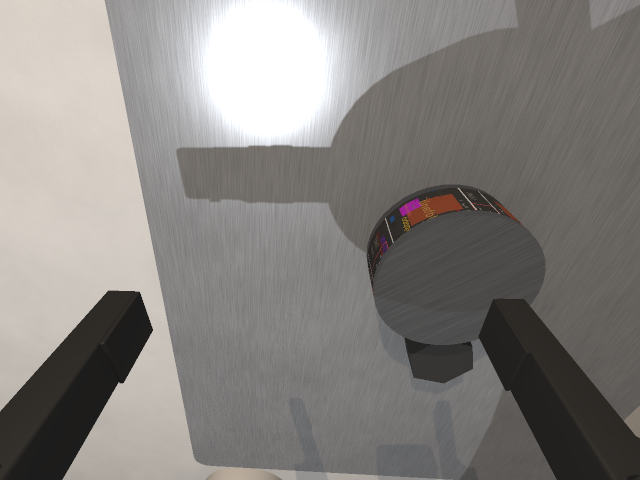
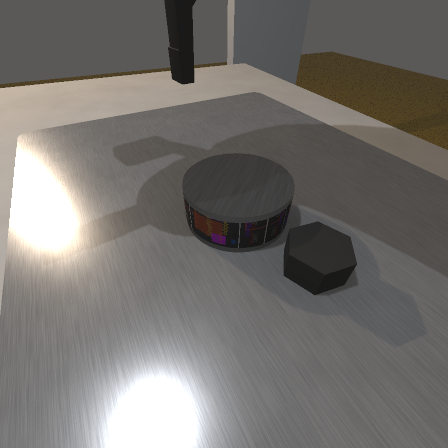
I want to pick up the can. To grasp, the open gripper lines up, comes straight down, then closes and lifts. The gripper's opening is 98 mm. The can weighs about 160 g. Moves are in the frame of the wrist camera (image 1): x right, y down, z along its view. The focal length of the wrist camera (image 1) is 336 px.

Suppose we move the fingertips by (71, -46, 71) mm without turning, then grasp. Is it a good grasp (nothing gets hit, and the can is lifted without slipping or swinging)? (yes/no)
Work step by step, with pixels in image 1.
Open fingertips: (361, 189) and (556, 194)
Their height above the table: 12 mm
Way in: clear.
The fingers overlap it by 23 mm from their tips.
They only catch its edge, so the first finger pushes it aside.
Answer: no

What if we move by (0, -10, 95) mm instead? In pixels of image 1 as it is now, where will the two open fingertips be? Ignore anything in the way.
(232, 259) and (403, 263)

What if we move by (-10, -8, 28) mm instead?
(159, 274) and (421, 280)

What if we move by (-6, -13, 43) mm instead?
(186, 258) and (421, 263)
